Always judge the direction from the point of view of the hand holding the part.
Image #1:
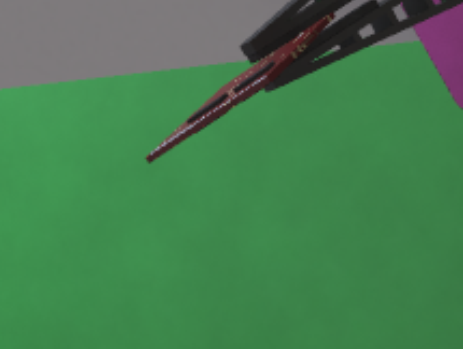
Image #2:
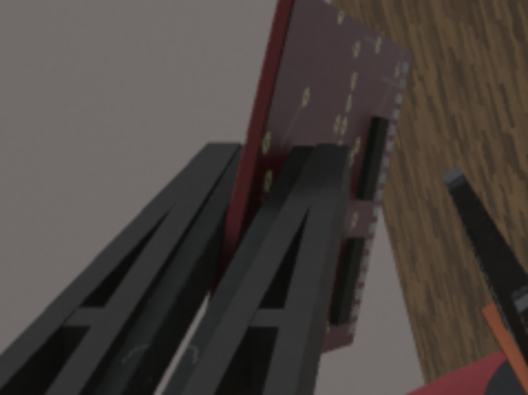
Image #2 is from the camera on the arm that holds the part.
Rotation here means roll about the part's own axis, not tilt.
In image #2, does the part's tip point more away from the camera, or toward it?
Away
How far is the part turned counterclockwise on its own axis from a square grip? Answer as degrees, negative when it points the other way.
-6
